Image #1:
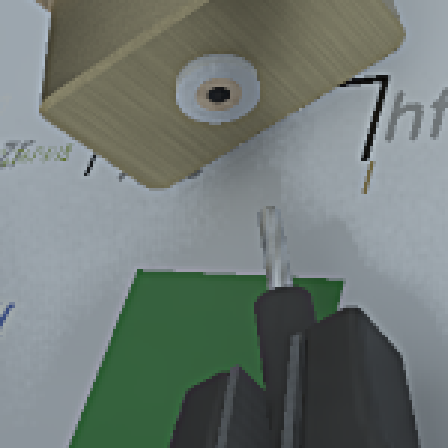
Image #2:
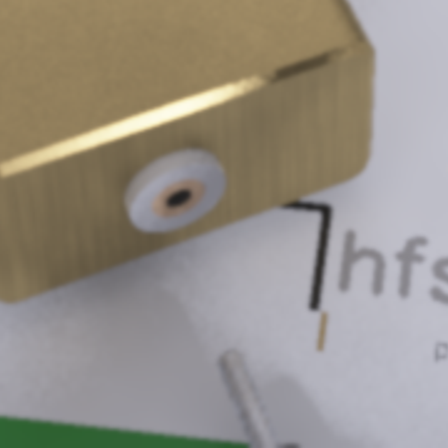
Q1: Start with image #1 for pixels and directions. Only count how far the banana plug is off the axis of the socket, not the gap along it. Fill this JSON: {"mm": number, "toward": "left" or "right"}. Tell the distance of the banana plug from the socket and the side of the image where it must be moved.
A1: {"mm": 5.8, "toward": "left"}

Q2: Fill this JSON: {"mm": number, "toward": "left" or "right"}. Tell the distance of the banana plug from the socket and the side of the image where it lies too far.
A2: {"mm": 5.8, "toward": "right"}

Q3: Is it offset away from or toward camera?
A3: Away

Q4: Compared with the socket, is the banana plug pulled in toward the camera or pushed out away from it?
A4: Pushed out
